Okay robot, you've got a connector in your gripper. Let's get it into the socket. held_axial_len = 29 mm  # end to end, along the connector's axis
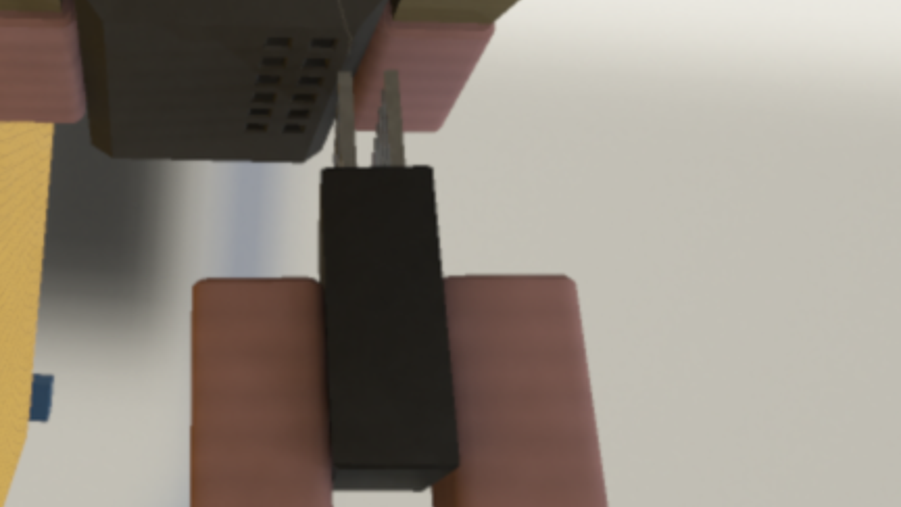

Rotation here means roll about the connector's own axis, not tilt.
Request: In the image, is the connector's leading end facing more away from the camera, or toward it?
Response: away
